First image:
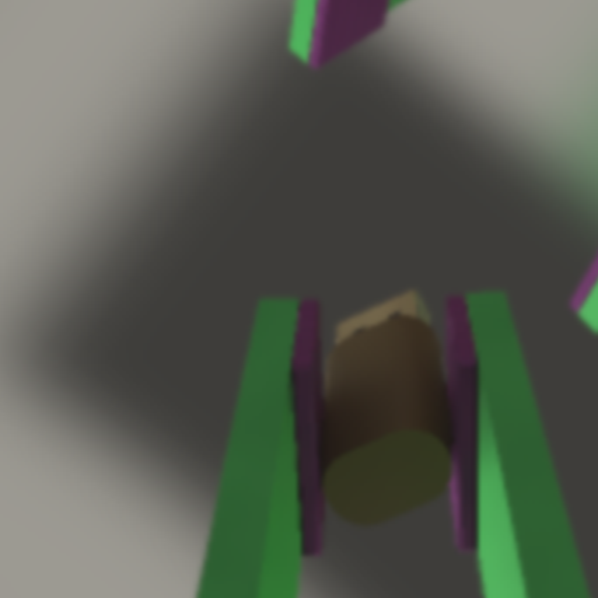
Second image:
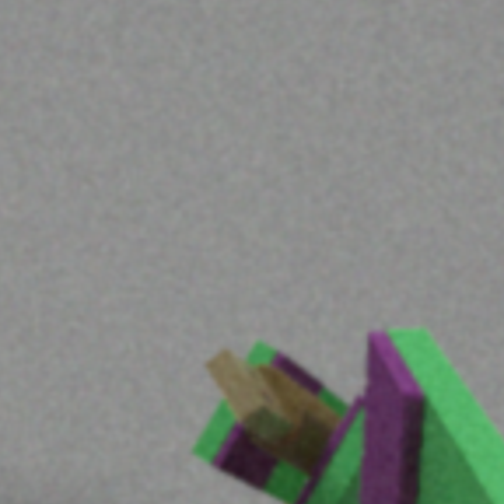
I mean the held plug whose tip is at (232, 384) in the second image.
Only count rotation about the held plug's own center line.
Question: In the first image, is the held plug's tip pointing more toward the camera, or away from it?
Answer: away
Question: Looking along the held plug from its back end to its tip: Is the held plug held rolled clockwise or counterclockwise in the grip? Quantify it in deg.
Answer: counterclockwise, 25°
